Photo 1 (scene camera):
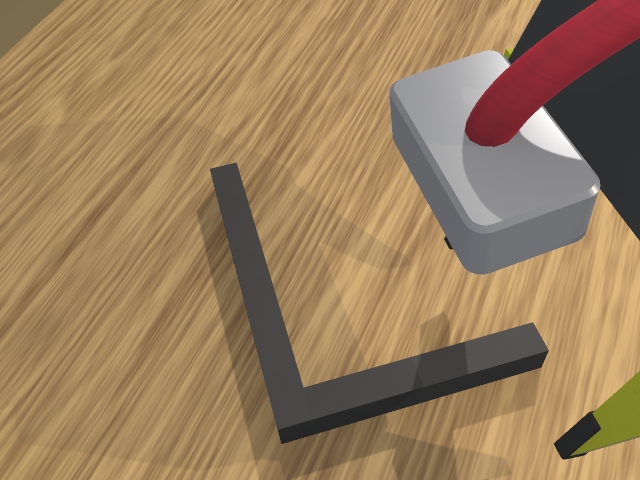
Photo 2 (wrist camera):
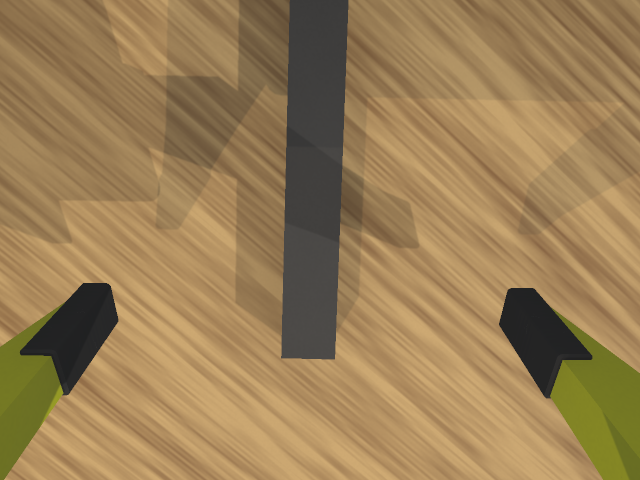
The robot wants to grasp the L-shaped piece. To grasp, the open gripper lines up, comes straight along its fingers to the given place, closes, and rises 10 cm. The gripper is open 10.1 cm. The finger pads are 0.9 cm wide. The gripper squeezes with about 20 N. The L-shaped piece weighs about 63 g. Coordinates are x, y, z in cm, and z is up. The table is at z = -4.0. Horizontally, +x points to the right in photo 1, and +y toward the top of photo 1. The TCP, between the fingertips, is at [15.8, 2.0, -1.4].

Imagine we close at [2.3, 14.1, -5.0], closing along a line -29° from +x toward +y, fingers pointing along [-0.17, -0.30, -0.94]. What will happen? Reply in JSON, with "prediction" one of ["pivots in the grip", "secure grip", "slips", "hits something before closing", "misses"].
{"prediction": "hits something before closing"}
